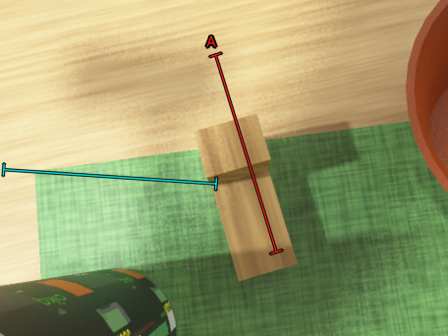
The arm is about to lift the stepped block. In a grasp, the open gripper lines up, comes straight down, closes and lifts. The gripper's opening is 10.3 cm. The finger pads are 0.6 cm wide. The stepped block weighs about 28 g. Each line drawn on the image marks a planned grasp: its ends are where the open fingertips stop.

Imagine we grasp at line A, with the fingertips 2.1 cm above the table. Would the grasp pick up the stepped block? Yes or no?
Yes
